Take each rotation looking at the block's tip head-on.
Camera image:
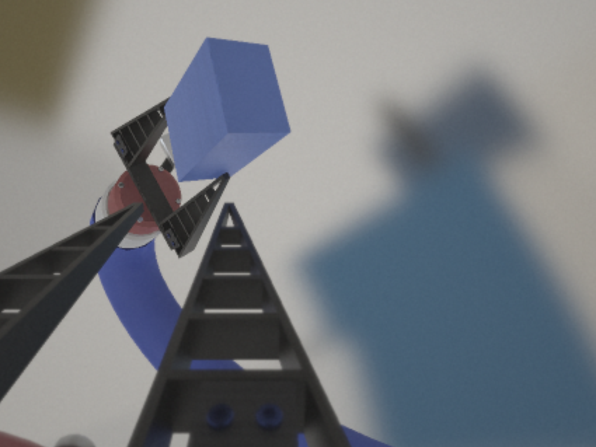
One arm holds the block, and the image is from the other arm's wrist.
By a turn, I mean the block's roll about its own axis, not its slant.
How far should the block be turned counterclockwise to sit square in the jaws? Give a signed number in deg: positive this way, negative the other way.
19
